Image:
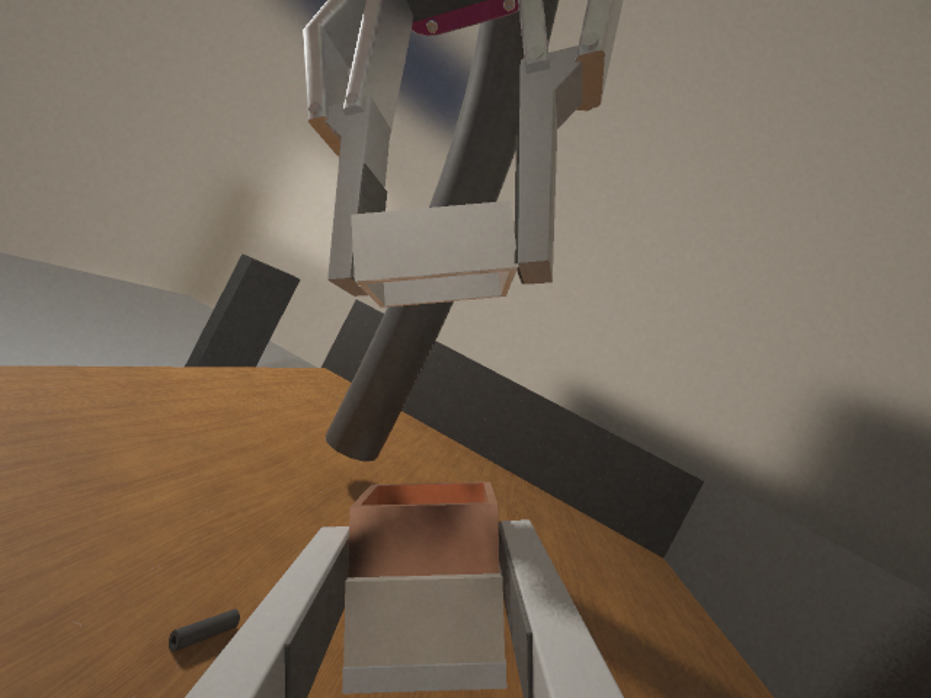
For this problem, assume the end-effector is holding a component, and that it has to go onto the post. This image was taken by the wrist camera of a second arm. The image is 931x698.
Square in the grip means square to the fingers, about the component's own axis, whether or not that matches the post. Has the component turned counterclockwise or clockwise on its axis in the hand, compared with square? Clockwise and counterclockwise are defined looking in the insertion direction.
Counterclockwise
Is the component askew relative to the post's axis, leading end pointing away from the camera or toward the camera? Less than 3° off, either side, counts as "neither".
neither
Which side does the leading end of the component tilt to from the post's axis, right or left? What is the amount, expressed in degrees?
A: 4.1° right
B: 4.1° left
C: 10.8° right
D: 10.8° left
A
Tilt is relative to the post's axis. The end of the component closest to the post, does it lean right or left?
It leans right.
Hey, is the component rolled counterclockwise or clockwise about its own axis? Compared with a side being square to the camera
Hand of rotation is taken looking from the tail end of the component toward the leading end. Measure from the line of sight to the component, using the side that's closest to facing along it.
Clockwise
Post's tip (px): [427, 493]
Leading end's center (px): [440, 290]
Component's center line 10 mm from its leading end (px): [437, 259]
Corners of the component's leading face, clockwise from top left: [354, 282], [518, 267], [506, 296], [380, 308]
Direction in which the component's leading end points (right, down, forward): [0.09, 0.99, -0.13]
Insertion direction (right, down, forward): [0.02, 0.99, -0.11]
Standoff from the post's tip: 60 mm
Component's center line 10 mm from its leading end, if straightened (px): [440, 258]
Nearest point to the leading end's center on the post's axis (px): [426, 290]
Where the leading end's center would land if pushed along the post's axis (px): [443, 492]
